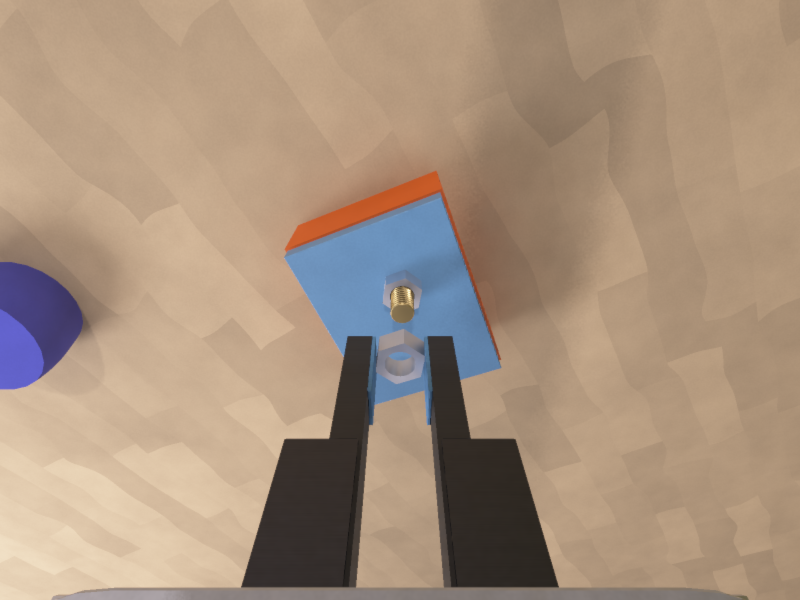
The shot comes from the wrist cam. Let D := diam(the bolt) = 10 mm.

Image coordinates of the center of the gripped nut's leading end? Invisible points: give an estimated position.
(400, 349)
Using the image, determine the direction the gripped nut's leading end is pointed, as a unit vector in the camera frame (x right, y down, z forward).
[0.00, -0.52, 0.85]
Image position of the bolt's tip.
(402, 313)
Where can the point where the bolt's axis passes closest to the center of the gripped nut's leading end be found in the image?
(402, 348)
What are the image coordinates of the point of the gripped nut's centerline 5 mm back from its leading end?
(400, 357)
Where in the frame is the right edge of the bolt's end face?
(414, 313)
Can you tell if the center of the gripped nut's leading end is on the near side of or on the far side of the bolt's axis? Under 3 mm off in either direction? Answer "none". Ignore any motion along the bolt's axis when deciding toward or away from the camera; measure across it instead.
none
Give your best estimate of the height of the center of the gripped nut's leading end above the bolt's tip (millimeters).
22.7 mm
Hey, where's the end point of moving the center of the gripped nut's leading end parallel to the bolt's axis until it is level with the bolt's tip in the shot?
(400, 314)
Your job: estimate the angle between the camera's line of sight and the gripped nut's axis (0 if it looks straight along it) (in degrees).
38 degrees
